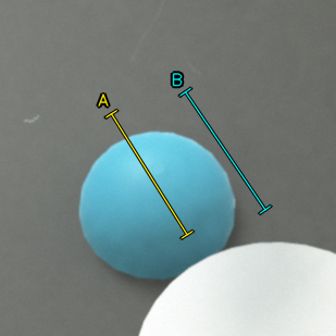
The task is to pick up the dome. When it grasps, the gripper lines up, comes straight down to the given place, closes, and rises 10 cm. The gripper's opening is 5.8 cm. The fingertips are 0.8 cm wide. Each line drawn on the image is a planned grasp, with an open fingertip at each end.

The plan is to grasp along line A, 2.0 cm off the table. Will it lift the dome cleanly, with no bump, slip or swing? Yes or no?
No
